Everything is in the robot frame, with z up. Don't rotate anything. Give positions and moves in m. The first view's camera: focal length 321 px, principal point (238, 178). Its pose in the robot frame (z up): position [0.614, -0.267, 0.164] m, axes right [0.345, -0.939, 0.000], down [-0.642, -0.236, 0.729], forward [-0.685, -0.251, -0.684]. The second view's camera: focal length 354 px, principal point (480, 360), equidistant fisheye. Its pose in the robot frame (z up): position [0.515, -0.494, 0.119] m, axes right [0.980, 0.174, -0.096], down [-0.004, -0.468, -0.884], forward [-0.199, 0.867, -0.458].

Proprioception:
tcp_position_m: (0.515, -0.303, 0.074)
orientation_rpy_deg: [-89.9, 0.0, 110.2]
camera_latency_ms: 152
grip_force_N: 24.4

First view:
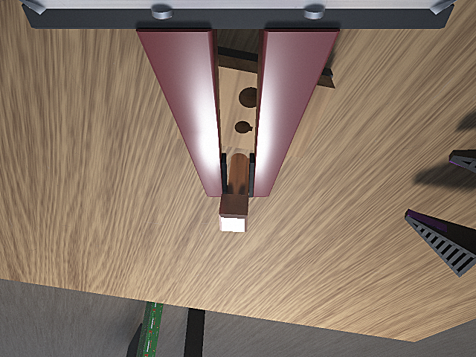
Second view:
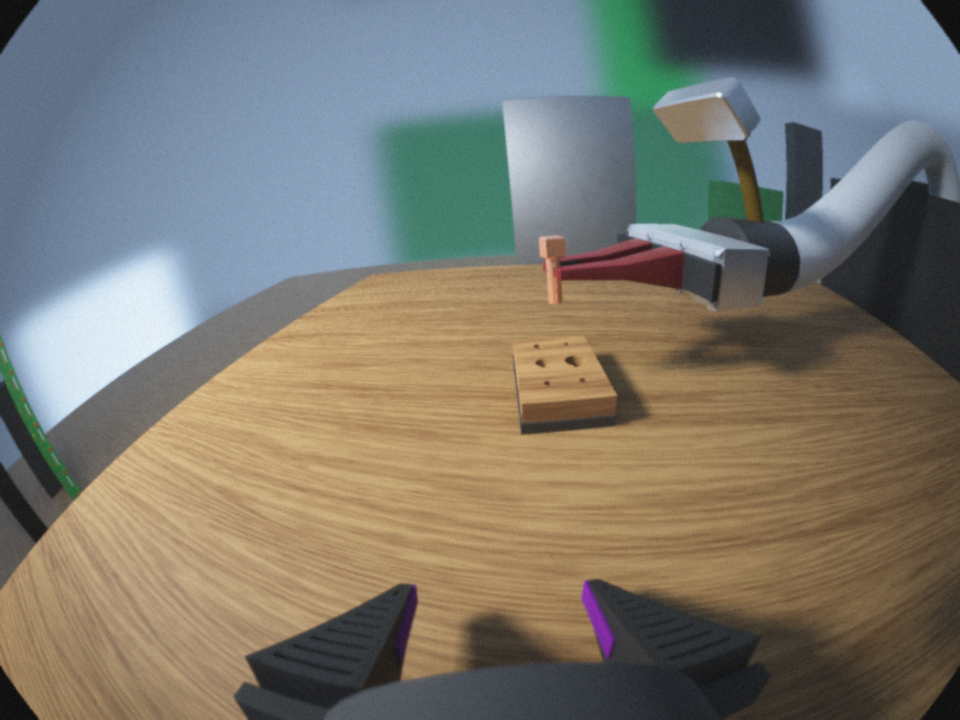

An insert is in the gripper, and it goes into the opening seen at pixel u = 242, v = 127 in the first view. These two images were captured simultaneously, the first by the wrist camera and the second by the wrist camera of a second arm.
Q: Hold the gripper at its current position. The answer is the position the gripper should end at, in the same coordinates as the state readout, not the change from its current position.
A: (0.515, -0.303, 0.074)
